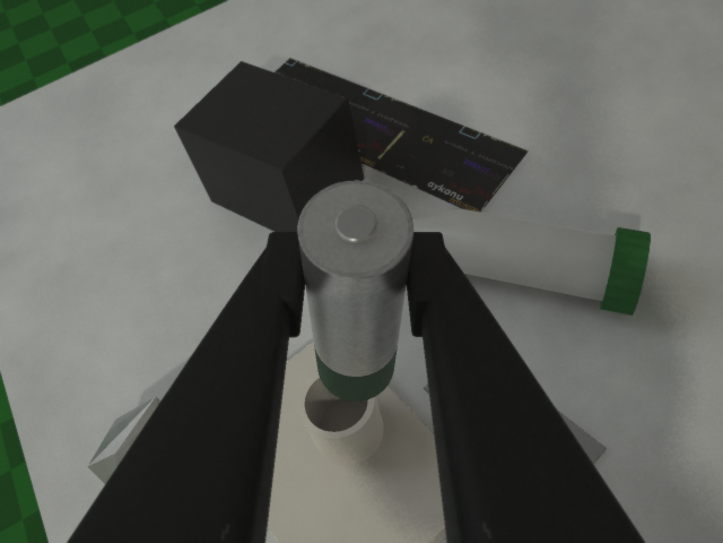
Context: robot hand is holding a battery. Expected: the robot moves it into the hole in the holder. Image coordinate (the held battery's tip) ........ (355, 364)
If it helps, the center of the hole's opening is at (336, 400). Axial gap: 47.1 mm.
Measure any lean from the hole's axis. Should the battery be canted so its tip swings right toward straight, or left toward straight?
Right
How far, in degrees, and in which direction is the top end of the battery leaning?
6° to the right
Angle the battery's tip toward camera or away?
toward
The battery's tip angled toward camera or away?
away
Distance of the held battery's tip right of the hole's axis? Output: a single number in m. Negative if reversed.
0.0095
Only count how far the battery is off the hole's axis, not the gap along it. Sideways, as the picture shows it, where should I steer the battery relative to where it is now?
Further left
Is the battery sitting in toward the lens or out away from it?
in
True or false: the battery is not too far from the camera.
True
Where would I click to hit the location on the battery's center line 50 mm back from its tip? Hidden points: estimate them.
(355, 278)
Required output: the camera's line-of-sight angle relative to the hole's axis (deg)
26°
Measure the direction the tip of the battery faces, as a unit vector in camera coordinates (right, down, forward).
[-0.01, 0.48, 0.88]
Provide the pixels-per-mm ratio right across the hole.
2.9
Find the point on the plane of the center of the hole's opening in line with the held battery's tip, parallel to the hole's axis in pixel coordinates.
(377, 428)
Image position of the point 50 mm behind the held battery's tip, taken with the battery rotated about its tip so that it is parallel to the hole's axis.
(321, 258)
